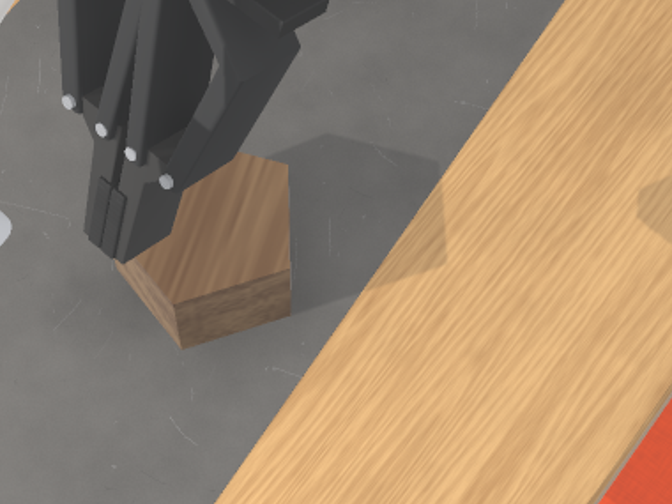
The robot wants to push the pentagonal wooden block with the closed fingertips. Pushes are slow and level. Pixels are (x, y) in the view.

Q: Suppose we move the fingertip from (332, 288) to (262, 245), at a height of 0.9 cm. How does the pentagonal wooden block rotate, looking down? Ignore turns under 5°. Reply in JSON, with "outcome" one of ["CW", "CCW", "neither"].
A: {"outcome": "CCW"}
